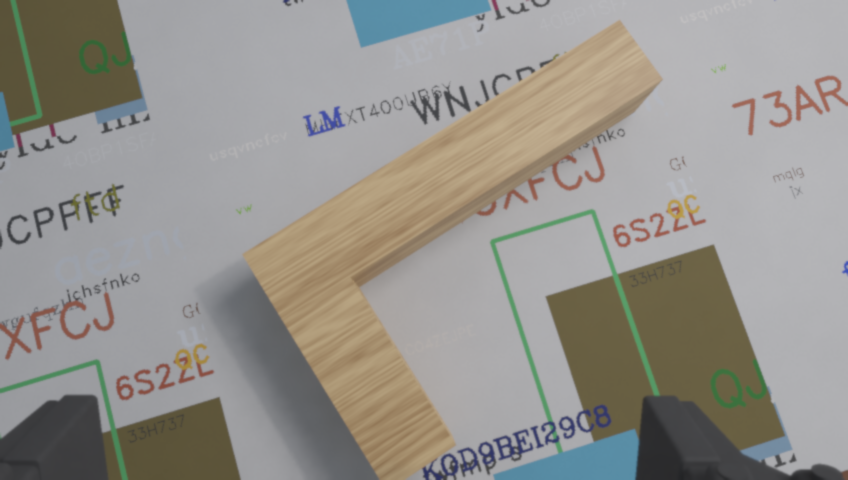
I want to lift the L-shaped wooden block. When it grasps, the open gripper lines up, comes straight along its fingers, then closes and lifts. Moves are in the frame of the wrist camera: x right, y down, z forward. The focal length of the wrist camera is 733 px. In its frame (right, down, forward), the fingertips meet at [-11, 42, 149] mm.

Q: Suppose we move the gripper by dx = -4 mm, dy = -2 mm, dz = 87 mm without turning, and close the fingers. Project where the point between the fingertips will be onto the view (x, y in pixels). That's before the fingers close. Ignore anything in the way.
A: [379, 366]

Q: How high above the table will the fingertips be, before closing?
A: 22 mm

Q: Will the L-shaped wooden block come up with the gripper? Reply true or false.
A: true

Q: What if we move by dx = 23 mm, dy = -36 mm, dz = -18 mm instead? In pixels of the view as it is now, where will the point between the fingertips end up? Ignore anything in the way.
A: [491, 277]

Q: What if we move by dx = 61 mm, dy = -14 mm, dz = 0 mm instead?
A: [674, 381]

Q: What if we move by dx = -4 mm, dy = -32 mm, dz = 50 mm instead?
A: [369, 278]

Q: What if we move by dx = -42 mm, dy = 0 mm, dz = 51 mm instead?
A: [229, 395]

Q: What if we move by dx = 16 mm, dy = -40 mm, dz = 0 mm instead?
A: [449, 253]

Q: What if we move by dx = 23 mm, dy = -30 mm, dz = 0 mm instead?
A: [484, 302]

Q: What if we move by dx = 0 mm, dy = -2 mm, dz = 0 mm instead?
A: [371, 437]
